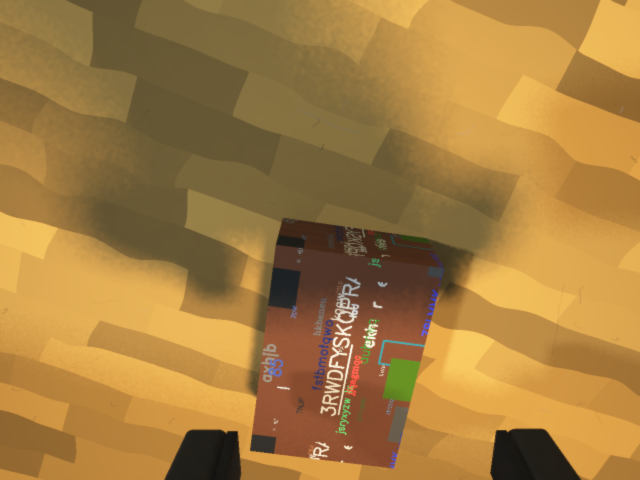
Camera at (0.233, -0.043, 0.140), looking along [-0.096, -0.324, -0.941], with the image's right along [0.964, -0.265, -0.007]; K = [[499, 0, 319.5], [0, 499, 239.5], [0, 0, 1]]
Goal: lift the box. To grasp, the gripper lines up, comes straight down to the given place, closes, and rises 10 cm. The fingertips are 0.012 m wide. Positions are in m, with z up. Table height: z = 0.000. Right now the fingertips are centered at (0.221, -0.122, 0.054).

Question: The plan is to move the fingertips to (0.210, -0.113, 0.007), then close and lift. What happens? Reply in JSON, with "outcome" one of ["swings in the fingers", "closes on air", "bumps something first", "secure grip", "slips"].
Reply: {"outcome": "bumps something first"}
